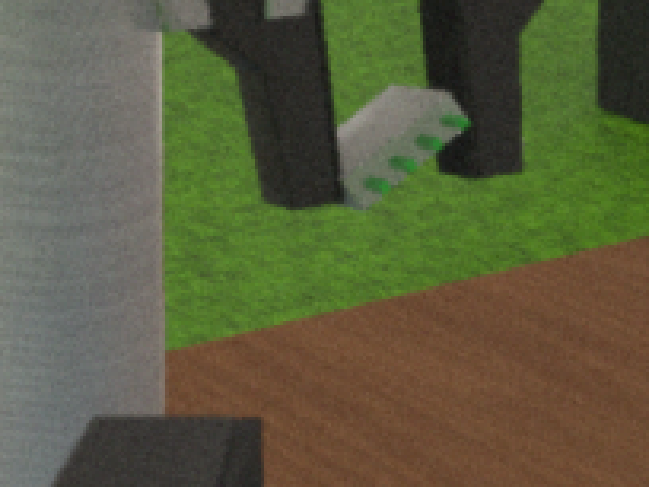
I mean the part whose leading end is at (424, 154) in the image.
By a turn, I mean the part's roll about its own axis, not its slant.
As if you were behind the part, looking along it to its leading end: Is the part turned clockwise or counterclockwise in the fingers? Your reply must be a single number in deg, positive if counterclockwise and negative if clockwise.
-30
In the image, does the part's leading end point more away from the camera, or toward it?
Toward
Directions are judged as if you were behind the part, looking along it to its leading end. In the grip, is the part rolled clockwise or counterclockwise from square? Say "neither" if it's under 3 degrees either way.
Clockwise
